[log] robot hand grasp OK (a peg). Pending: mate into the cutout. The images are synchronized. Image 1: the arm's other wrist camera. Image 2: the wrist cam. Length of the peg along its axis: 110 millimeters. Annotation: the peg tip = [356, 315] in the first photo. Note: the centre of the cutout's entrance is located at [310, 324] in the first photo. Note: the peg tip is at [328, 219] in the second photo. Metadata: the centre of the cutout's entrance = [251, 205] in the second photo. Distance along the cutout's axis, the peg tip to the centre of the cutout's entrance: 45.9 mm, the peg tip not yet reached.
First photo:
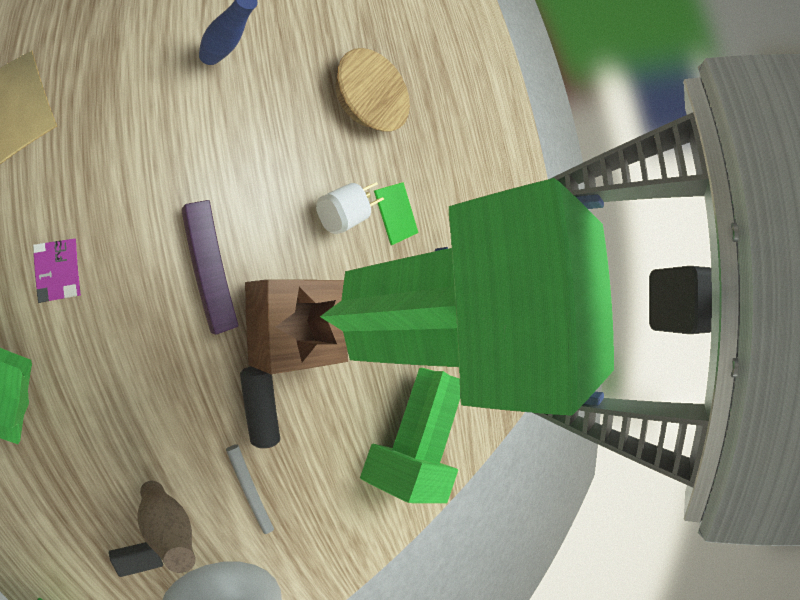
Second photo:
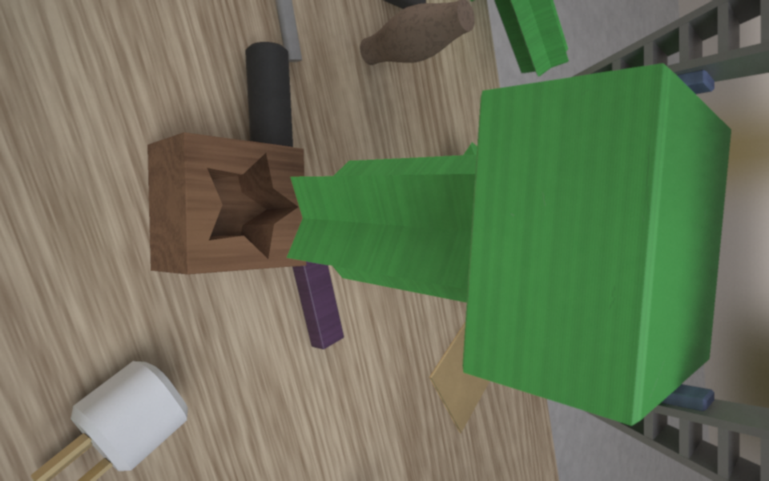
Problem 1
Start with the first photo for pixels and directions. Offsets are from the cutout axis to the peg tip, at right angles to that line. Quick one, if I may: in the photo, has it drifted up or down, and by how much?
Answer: Up, 6.6 mm
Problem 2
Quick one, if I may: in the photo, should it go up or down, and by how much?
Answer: Down, 6.6 mm
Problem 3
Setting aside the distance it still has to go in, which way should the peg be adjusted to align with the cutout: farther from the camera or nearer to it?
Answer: Farther
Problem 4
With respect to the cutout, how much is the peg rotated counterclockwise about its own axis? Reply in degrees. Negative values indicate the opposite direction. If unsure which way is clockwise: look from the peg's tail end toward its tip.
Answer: -1
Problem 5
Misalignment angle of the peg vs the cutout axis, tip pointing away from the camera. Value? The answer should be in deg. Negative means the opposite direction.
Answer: 1
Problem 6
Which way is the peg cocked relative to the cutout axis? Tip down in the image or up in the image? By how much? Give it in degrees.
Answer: Down, 5°
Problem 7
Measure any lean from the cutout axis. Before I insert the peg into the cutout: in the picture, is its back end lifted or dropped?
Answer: Lifted
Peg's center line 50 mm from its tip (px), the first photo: [439, 309]
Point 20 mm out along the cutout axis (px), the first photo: [329, 326]
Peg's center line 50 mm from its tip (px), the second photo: [444, 227]
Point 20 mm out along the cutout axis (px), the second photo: [280, 202]
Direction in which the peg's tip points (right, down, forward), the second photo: [-0.73, -0.08, 0.68]
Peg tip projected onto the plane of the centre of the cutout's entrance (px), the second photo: [256, 222]
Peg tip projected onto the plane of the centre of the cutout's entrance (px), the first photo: [307, 312]
